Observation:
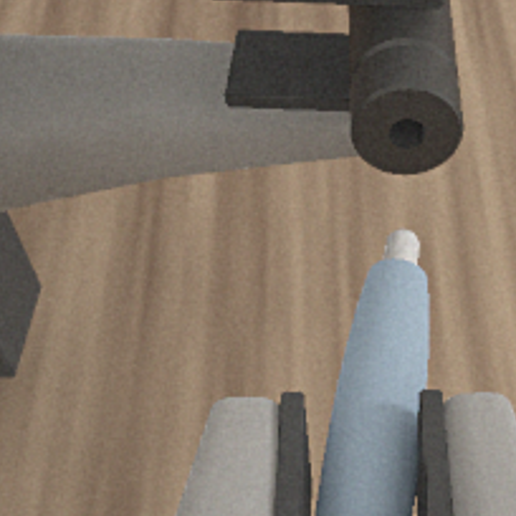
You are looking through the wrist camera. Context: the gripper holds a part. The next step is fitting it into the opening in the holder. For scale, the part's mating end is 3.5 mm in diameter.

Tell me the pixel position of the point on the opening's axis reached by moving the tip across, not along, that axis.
(412, 216)

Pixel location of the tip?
(403, 239)

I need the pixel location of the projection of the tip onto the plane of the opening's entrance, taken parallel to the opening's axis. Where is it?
(398, 157)

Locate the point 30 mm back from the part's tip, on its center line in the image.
(366, 494)

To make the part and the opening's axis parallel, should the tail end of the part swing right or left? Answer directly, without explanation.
right

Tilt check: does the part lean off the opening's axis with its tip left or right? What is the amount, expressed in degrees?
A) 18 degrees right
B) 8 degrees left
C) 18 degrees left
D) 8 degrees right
D

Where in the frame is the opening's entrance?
(407, 134)

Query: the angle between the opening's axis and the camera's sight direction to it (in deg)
40 degrees

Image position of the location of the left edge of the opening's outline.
(388, 135)

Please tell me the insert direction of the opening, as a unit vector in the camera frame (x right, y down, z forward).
[-0.04, -0.86, 0.52]

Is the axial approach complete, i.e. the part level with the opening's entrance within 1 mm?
no

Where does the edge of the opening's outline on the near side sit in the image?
(406, 119)

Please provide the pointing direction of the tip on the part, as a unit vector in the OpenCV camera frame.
[0.10, -0.85, 0.51]

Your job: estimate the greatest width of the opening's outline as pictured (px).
37 px

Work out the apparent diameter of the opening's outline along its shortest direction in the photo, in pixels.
30 px

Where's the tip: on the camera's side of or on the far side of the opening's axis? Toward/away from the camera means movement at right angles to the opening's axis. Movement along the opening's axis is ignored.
far side

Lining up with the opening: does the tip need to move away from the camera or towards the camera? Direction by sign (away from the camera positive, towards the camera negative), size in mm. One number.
-3
